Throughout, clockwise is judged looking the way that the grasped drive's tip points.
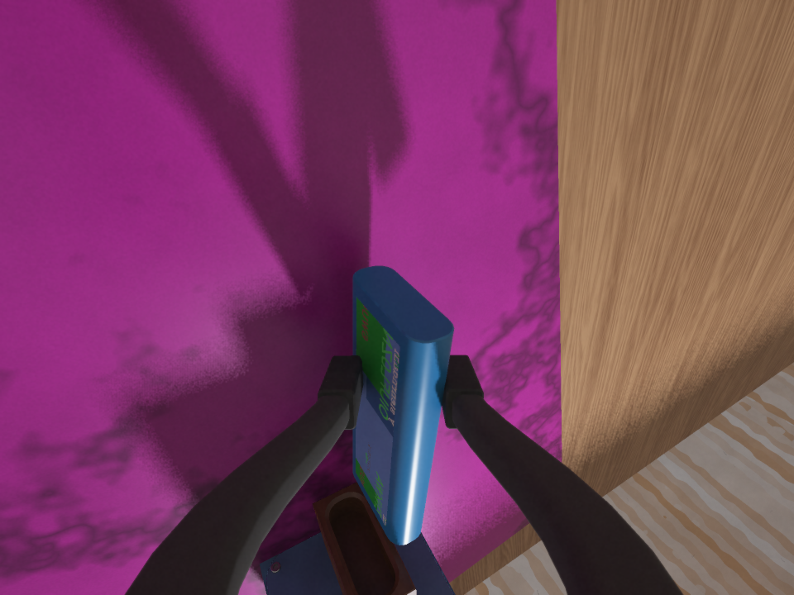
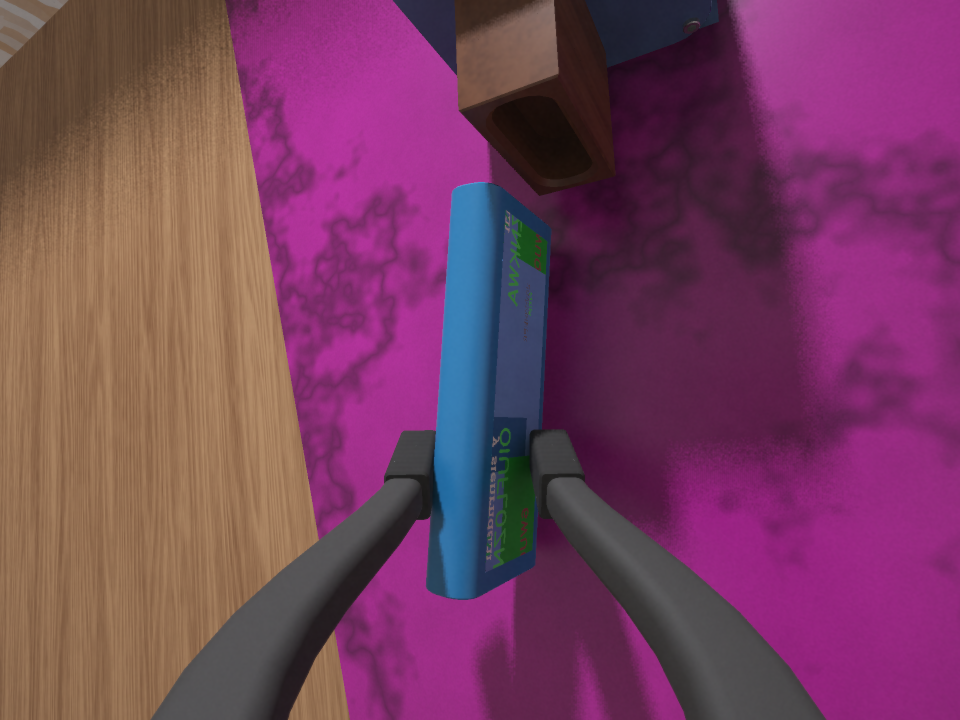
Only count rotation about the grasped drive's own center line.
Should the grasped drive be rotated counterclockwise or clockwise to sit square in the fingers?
Clockwise

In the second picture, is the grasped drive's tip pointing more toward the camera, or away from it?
Away

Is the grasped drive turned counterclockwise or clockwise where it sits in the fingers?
Counterclockwise
